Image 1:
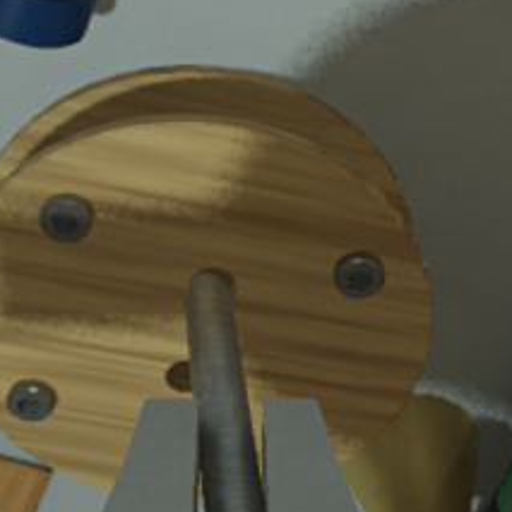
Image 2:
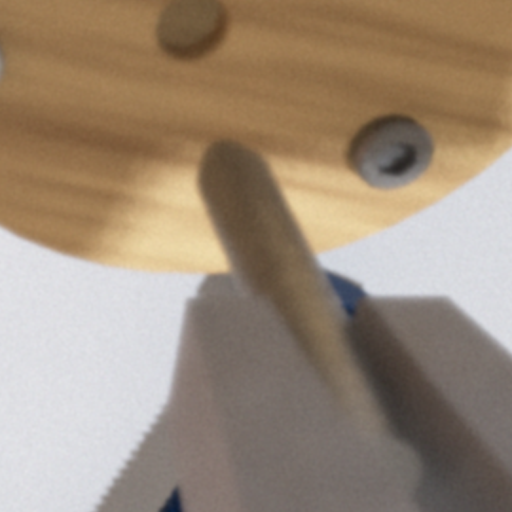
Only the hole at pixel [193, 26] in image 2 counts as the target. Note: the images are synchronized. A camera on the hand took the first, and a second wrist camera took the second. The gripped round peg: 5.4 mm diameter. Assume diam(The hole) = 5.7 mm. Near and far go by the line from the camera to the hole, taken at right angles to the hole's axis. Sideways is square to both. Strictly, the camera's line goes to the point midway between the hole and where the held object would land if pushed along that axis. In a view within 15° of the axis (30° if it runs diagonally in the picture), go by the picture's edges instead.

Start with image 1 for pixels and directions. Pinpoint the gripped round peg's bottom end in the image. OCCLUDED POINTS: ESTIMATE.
[205, 284]
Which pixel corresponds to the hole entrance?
[213, 287]
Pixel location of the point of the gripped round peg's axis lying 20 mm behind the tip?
[221, 408]
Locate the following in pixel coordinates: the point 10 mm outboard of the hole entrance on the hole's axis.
[212, 340]
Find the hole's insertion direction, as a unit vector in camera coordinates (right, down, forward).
[0.00, -0.49, 0.87]
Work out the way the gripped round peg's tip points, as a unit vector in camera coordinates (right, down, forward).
[-0.10, -0.49, 0.87]
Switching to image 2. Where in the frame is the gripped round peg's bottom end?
[223, 157]
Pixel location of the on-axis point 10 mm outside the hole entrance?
[235, 84]
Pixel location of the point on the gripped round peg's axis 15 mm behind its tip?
[274, 268]
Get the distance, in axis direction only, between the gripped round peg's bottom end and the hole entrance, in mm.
8.5 mm
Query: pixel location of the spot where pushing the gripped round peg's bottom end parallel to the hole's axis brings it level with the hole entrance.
[189, 105]
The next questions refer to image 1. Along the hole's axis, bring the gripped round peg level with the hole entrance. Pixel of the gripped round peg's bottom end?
[207, 241]
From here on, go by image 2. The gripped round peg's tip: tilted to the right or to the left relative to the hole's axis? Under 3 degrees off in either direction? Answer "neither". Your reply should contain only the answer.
Right
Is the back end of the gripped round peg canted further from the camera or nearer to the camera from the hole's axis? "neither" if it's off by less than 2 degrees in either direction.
Nearer
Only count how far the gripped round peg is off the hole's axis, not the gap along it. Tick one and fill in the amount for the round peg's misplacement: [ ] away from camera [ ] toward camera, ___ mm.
Away from camera, 6.0 mm
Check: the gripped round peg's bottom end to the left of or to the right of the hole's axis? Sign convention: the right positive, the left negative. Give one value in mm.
-3.7
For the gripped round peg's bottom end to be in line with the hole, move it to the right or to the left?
Right
